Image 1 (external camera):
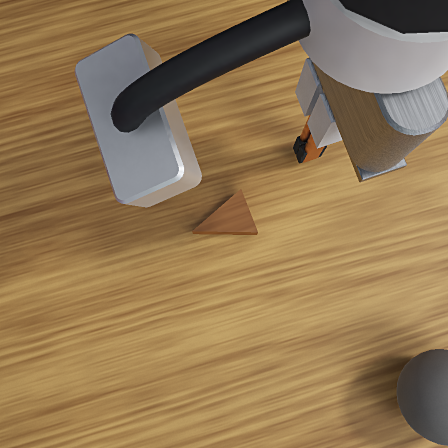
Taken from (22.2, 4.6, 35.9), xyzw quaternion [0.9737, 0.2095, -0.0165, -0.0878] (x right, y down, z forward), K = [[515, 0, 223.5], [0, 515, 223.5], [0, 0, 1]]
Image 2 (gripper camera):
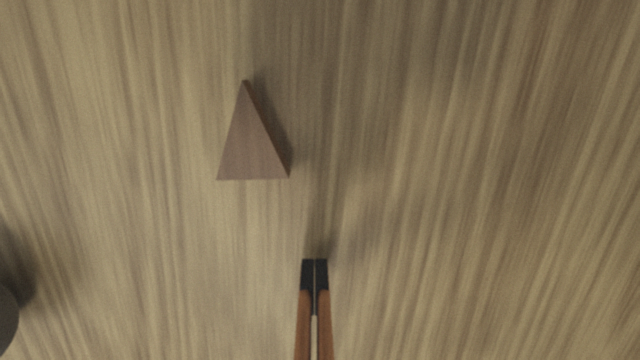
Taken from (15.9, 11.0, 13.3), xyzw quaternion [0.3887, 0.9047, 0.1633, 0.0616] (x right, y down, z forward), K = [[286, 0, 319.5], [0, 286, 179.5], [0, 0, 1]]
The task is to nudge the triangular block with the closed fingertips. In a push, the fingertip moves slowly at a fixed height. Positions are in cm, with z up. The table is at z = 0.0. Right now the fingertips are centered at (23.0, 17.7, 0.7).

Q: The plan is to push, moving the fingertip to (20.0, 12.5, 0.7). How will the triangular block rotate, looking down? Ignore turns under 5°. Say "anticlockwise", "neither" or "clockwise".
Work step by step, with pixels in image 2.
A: The push goes from (314, 271) to (278, 168).
In image 2, it goes mostly up.
The center of mass is at (251, 145).
The push's line passes right of the center of mass.
Pushing up, right of the center of mass, turns it counterclockwise.
Answer: anticlockwise

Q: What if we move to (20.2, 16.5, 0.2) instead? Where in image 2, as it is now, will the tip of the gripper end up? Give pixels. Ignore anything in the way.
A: (335, 219)
